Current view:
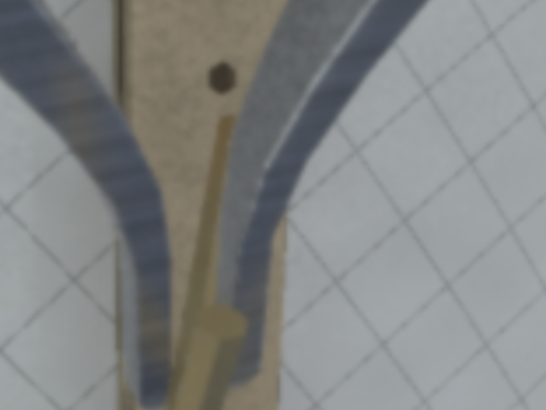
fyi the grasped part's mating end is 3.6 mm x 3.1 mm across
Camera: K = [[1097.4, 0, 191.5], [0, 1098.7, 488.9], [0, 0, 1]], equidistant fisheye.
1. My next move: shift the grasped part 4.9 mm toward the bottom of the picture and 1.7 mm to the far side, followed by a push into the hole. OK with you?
Not yet. That move goes the wrong way. Swing the grasped part's rear end 29° toward the top of the picture and 16° to the far side, pivoting on its tip. Roll it 8° counterclockwise, as seen from its rear end. Move the grasped part 4.9 mm toward the top of the picture and 1.7 mm to the far side. Then slide it straight in.
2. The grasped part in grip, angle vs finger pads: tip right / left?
right
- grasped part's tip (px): (231, 125)
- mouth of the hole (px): (222, 78)
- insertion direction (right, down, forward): [-0.33, -0.46, 0.82]
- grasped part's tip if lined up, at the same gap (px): (259, 91)
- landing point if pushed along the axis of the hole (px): (196, 109)
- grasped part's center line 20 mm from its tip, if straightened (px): (303, 158)
